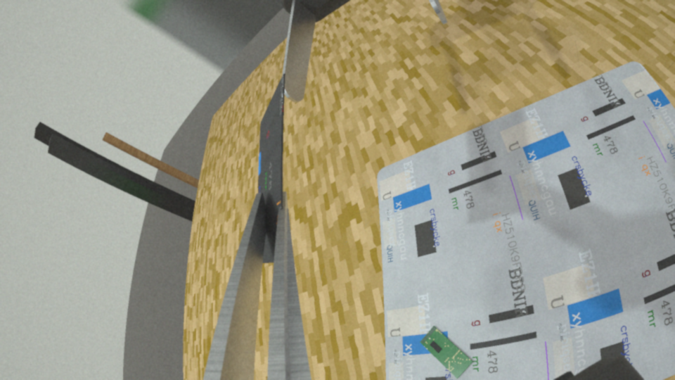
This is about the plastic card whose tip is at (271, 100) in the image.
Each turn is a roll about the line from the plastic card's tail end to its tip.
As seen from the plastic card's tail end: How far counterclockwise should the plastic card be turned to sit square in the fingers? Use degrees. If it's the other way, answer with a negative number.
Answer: 19

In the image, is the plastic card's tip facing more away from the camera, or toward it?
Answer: Away

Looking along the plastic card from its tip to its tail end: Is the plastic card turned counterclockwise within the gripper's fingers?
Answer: Yes
